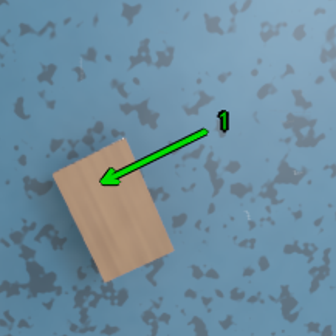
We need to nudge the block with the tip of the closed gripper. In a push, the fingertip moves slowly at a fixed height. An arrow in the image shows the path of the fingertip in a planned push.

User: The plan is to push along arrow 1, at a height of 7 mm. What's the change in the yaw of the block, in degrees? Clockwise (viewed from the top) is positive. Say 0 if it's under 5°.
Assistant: -36
